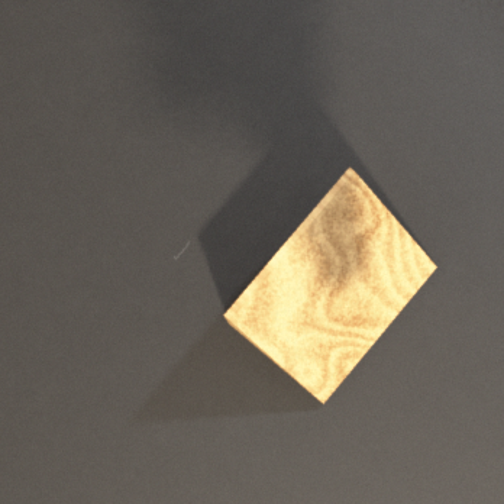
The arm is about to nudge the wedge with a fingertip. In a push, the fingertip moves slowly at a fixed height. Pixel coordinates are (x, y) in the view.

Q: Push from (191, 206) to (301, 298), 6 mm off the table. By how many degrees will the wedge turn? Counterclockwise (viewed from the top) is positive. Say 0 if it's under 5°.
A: 29
